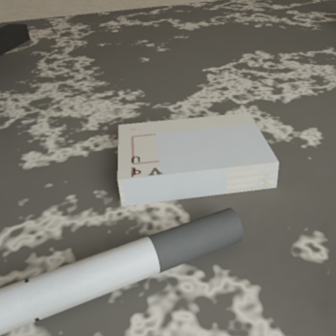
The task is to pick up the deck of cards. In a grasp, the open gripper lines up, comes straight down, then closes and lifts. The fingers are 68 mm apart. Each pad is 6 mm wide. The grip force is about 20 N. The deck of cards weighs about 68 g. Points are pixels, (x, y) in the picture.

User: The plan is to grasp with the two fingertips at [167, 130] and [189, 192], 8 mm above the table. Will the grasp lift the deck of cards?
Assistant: Yes.
